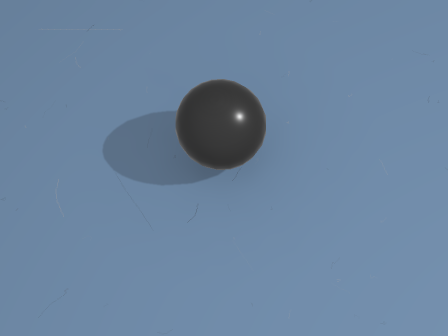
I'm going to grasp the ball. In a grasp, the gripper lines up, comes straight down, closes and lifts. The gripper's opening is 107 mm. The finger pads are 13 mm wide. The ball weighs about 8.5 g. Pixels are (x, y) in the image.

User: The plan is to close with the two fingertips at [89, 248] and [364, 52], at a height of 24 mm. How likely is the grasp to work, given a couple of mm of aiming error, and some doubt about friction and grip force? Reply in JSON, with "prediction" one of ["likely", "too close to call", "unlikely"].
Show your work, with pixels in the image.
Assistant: Way in: clear.
The fingers overlap it by 4 mm from their tips.
They meet a corner or a slope.
That's too steep for friction to hold.
Answer: {"prediction": "unlikely"}
